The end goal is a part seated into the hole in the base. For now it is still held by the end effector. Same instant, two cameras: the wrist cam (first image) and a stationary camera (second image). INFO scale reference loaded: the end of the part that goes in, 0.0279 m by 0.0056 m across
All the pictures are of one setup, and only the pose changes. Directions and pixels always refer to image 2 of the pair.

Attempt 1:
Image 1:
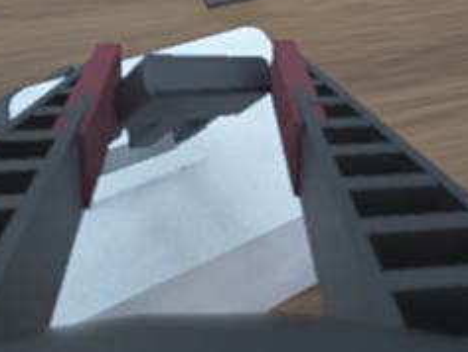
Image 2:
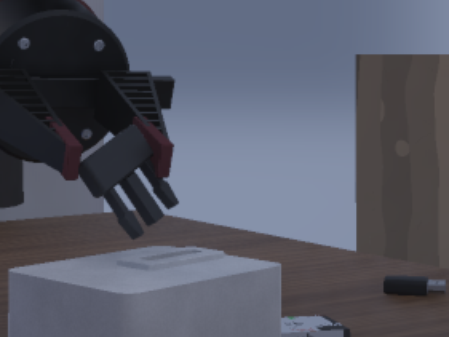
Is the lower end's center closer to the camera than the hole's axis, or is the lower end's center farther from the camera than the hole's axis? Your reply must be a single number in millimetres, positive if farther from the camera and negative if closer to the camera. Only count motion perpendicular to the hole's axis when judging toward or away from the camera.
1.7

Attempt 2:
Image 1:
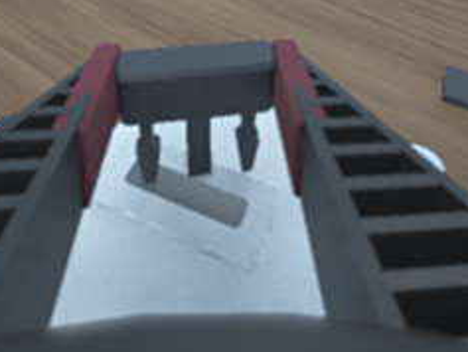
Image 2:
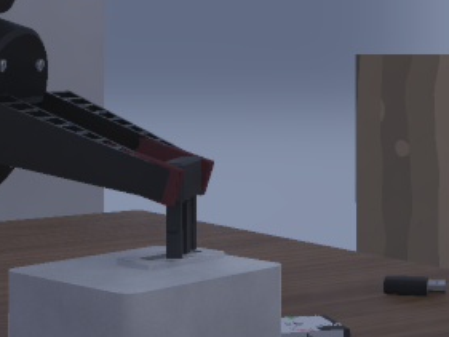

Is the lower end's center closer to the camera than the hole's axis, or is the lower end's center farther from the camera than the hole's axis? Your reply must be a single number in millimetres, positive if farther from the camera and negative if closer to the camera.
-4.5

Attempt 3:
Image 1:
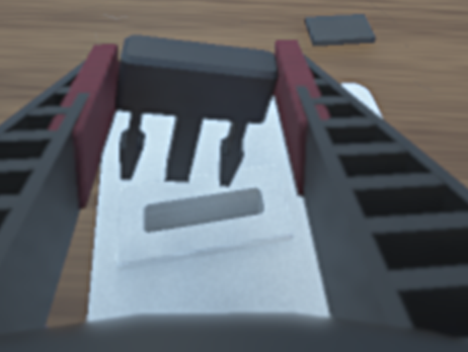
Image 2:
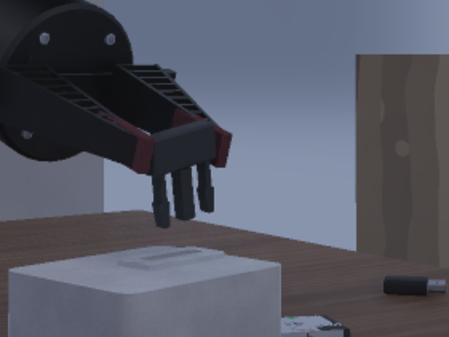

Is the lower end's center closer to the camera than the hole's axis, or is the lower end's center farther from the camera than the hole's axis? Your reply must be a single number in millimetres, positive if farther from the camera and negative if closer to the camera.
3.2

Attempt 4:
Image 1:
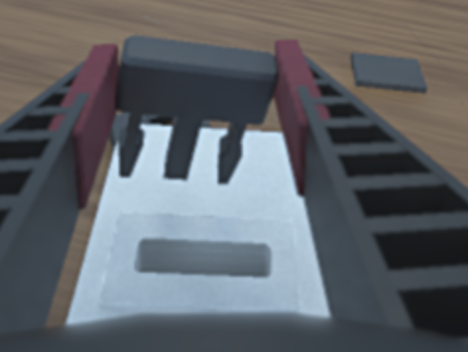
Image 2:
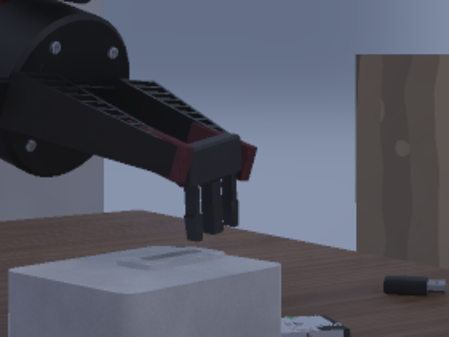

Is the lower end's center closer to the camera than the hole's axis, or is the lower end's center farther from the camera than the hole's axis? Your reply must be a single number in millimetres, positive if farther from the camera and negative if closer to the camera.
-3.6

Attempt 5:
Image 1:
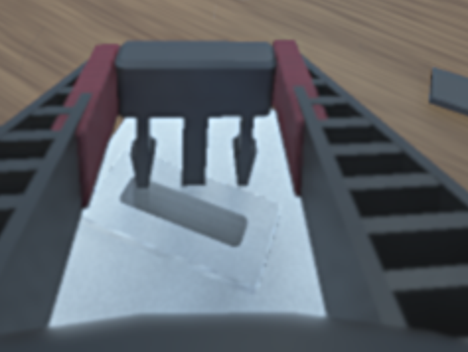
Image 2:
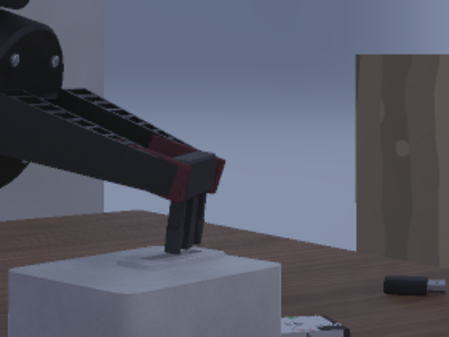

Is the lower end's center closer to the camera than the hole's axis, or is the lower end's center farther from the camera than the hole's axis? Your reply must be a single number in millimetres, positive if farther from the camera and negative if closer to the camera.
-4.0

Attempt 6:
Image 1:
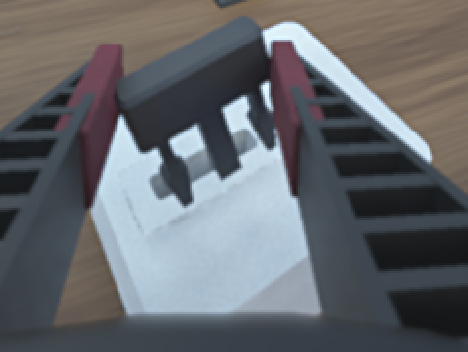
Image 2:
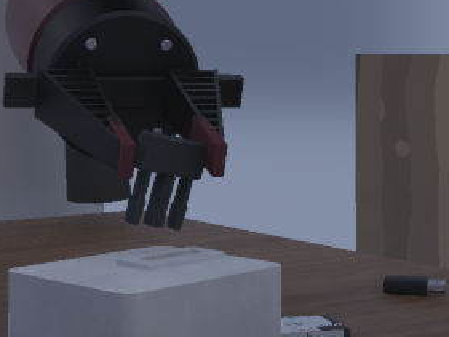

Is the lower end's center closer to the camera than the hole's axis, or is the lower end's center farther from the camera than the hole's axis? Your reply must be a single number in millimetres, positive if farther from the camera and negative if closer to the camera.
6.8
